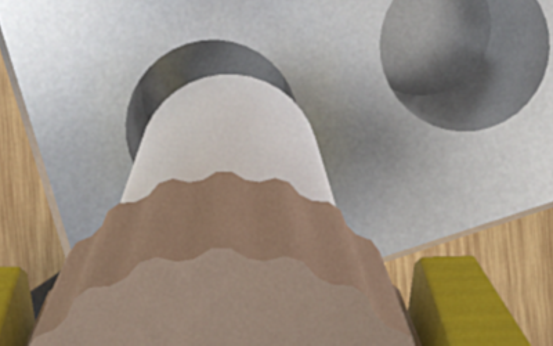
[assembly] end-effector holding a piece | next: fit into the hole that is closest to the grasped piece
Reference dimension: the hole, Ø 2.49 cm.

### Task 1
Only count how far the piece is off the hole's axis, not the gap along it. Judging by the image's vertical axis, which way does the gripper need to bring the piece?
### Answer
Up

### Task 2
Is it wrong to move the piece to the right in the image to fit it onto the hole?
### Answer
Yes

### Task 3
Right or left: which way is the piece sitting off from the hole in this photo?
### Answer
right

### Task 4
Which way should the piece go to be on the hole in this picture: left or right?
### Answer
left

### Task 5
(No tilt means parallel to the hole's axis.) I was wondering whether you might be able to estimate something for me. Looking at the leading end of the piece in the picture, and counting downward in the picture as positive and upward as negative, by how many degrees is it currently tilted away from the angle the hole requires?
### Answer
-4°

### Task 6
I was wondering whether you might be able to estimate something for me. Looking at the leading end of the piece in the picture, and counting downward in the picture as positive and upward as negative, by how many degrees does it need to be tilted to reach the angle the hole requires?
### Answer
+4°
